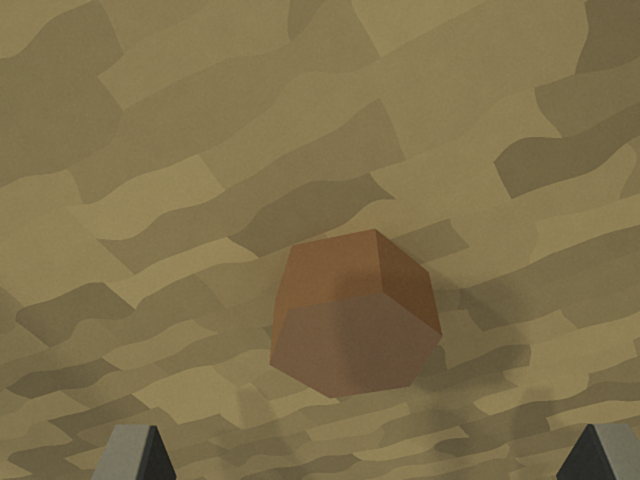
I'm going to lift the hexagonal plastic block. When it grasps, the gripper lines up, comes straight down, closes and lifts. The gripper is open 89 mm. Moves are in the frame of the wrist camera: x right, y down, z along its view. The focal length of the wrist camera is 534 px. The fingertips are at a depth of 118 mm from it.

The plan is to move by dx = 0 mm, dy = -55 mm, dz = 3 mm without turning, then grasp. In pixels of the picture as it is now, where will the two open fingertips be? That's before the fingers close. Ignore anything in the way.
[173, 204] and [565, 202]

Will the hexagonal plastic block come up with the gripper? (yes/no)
no

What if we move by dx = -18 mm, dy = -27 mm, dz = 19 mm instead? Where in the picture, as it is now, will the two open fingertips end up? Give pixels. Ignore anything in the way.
[118, 319] and [465, 317]

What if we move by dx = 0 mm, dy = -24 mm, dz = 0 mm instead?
[167, 343] and [569, 341]

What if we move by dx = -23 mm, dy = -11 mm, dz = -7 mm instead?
[49, 411] and [477, 410]

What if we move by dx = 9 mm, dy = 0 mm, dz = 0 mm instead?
[209, 451] and [612, 450]
